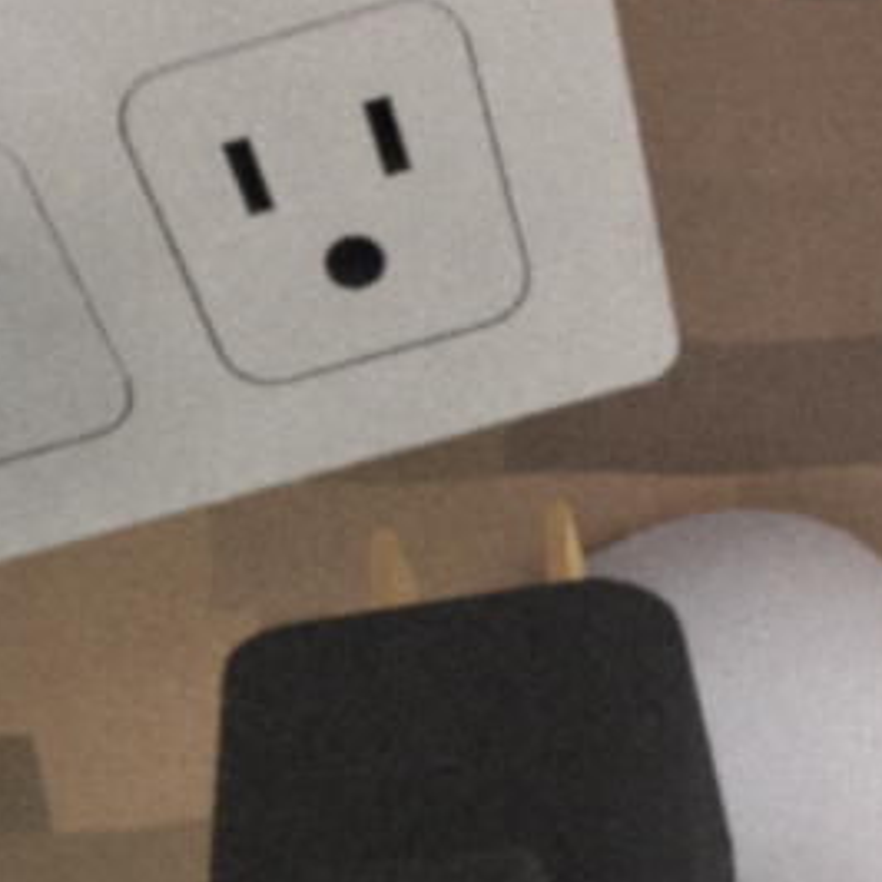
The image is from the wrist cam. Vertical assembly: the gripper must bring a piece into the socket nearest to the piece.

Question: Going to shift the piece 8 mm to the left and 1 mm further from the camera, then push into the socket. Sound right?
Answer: Not yet. Swing the piece's back end 8 degrees to the right and 5 degrees nearer to the camera, pivoting on its tip. Then make that move, and push it straight in.
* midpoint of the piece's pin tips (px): (494, 586)
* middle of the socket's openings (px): (335, 207)
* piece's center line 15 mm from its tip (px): (497, 750)
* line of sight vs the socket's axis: 34 degrees
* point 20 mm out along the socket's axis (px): (357, 350)
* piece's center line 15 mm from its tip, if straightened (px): (523, 735)
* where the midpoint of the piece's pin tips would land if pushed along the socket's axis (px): (416, 181)
